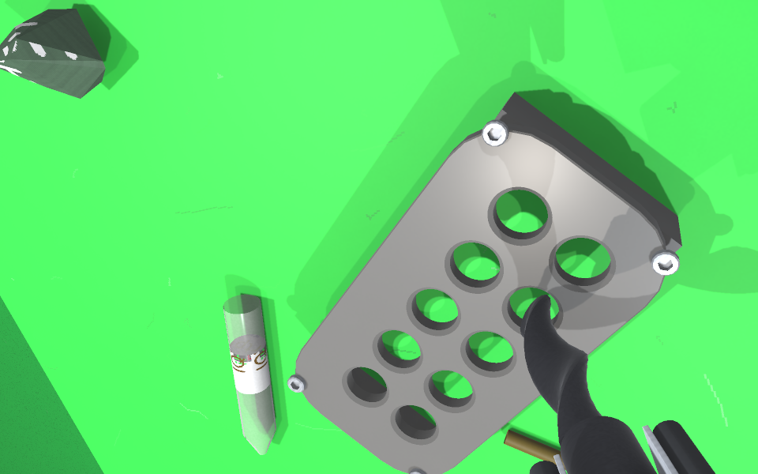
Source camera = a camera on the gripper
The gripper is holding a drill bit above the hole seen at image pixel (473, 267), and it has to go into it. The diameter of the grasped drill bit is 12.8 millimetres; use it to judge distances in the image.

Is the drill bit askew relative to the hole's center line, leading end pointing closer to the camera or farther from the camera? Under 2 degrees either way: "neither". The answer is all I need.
farther
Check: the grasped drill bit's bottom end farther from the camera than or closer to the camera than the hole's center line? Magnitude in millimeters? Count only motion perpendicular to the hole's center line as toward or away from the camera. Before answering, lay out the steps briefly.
Leading end at [535, 316], hole at [473, 267]
Gap along the axis ≈ 5.2 mm
Pushed straight in, it lands at [538, 305]
Its miss has a component of 14.7 px farther from the camera
Scale that way ≈ 3.32 px/mm
Offset = 14.7 / 3.32 = 4.4 mm
Answer: farther, 4.4 mm
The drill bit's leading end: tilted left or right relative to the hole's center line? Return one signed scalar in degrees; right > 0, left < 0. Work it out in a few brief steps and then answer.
Leading end at [535, 316]
50 mm back along its center line: [593, 438]
If it were straight, that would be at [499, 460]
The difference has a component of 79.1 px right
At about 5.88 px/mm, that's 79.1 / 5.88 = 13.5 mm
Its tail end leans asin(13.5 / 50) = 16° that way, so its leading end points left
Answer: -16
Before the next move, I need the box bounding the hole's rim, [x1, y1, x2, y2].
[448, 244, 499, 289]
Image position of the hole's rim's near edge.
[480, 246]
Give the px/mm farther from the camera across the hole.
3.3
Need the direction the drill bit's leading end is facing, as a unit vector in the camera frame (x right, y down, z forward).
[0.03, -0.31, 0.95]
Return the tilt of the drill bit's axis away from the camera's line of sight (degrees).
27 degrees
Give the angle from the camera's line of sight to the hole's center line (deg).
31 degrees
